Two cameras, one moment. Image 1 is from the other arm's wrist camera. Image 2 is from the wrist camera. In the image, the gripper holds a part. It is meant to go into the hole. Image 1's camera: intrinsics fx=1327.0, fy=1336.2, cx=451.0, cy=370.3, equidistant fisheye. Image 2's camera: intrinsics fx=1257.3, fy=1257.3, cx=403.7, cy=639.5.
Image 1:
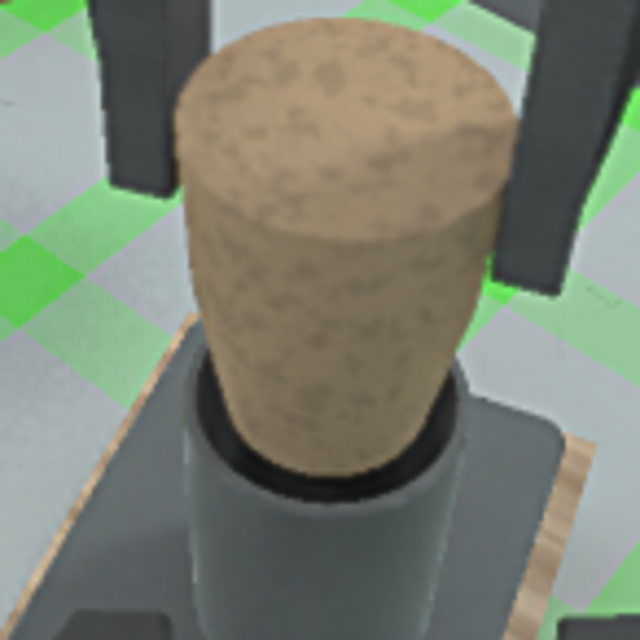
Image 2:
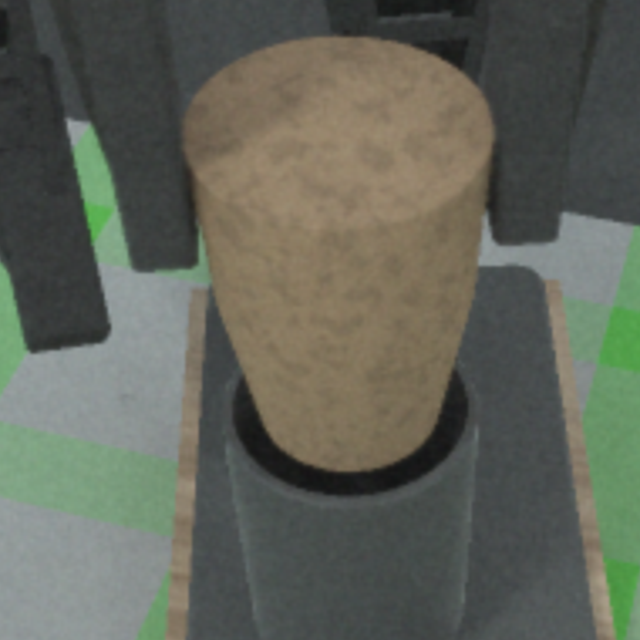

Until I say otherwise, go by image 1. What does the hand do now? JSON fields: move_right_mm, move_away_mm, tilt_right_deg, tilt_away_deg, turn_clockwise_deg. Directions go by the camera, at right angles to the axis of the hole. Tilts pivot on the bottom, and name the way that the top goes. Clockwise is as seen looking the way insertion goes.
{"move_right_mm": 0.0, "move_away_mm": 0.0, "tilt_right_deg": 0, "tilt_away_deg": 0, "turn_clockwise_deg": 0}
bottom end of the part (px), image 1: (327, 392)
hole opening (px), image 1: (327, 393)
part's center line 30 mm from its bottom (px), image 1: (345, 153)
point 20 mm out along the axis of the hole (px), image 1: (338, 244)
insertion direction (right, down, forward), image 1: [-0.12, 0.64, 0.76]
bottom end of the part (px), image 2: (350, 402)
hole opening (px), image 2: (350, 404)
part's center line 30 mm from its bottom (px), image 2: (339, 163)
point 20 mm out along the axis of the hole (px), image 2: (343, 257)
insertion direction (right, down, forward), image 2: [-0.01, 0.54, 0.84]
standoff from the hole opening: 0.2 mm
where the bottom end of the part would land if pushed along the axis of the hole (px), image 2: (350, 404)
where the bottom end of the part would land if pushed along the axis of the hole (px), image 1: (327, 393)
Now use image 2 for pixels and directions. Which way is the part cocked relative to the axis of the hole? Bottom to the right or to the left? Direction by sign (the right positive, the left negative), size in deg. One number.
0
